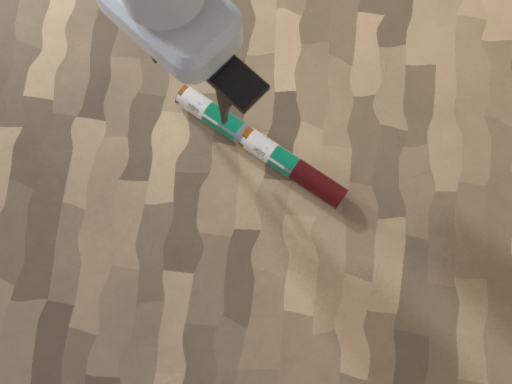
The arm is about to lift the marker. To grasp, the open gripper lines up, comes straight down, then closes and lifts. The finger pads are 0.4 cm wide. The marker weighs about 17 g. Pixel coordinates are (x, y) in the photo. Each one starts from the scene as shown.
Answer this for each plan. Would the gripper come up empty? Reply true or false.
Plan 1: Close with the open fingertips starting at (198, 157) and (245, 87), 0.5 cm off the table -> false
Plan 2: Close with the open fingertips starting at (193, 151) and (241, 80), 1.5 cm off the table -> true
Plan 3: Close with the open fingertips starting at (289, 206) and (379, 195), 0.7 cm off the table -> true
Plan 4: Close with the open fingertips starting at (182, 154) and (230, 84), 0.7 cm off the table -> false
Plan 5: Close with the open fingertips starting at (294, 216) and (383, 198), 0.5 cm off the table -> true
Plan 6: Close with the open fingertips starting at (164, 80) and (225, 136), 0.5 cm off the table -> true
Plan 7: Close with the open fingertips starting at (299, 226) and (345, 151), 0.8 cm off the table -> false
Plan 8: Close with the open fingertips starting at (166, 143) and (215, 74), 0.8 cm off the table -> false
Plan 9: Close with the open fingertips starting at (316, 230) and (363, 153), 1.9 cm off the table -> true
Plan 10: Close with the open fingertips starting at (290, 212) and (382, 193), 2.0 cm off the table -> true
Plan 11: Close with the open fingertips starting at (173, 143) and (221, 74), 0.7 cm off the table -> false
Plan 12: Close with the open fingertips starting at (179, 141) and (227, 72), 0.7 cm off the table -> false
